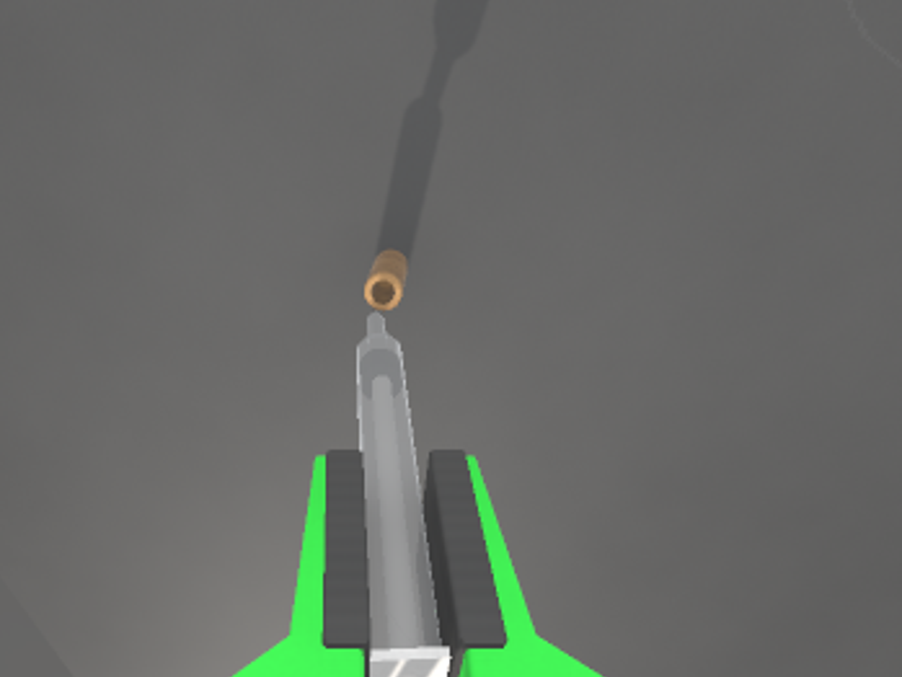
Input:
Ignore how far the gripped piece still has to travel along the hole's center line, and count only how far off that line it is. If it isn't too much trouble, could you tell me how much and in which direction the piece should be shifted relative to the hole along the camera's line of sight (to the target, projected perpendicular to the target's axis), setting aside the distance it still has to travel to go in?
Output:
6 mm toward the camera

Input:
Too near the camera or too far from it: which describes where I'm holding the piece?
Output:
Too far from it.

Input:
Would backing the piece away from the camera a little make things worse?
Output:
Yes

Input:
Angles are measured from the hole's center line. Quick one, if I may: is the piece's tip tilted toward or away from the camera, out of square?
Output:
Toward

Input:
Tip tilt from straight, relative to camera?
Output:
6° toward the camera.

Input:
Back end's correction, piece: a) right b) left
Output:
b

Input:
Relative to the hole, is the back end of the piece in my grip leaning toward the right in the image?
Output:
Yes

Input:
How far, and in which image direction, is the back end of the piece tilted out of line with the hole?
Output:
10° to the right
